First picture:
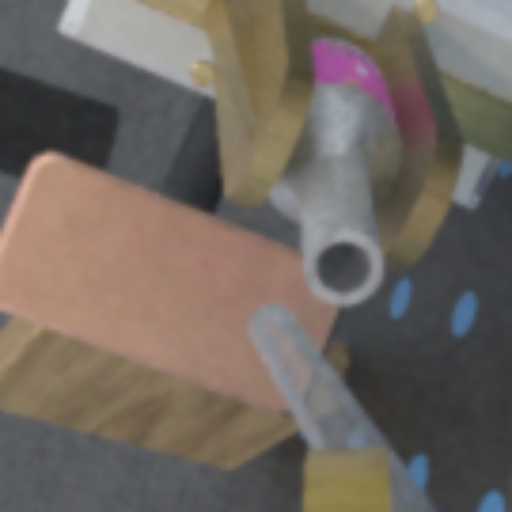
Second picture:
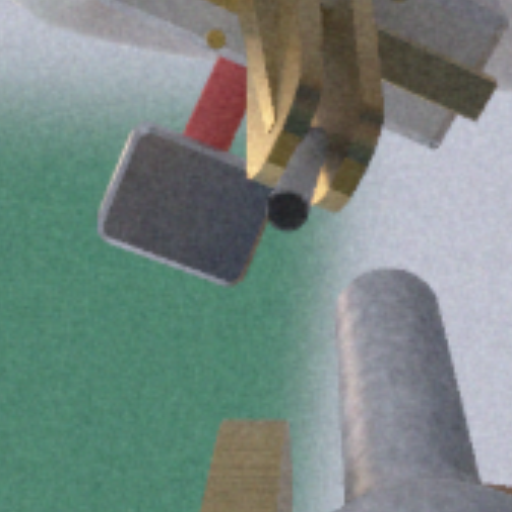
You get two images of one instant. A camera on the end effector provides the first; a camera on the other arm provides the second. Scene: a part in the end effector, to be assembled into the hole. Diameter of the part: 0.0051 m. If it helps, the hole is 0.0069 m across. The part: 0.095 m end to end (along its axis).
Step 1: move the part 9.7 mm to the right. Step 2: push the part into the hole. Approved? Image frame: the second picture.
Not yet. Swing the part's rear end 14° toward the viewer, pivoting on its tip. Then make that move, and guide it straight in.
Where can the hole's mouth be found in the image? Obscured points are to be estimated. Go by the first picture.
[343, 267]
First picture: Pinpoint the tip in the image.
[272, 327]
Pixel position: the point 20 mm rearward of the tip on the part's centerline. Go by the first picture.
[302, 374]
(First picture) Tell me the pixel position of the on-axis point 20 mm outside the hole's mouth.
[351, 334]
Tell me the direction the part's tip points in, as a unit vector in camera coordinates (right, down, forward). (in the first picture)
[-0.18, -0.08, 0.98]
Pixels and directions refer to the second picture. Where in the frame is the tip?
[287, 210]
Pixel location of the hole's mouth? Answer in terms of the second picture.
[387, 315]
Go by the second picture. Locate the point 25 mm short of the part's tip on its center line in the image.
[298, 183]
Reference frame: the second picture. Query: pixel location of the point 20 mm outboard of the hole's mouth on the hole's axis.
[375, 232]
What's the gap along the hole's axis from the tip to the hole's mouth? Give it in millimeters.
27.2 mm
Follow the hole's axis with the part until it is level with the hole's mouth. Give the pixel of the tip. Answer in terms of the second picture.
[284, 319]
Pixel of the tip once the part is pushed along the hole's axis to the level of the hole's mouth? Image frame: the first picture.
[272, 236]
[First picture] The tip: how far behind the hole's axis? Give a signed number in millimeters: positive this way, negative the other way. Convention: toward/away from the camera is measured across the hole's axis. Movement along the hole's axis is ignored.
-4.7
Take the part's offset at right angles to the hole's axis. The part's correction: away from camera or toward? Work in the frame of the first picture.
Away from the camera.
